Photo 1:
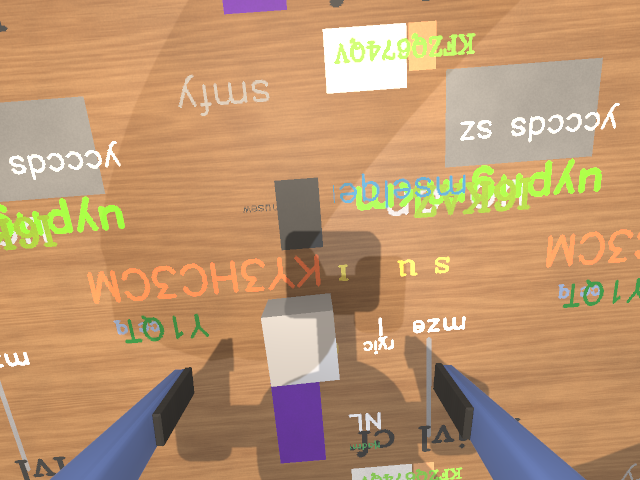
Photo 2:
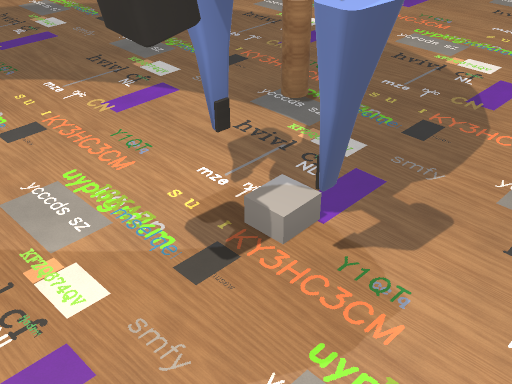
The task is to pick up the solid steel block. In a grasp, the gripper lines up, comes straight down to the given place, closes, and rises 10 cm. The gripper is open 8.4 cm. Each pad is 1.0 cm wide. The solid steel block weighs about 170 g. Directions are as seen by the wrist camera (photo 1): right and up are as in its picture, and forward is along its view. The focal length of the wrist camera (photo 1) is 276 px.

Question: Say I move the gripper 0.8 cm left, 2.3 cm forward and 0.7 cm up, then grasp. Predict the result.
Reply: The fingers miss it, and close on air.

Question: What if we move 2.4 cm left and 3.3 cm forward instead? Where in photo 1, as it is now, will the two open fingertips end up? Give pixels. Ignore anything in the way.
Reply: [173, 344] and [353, 341]
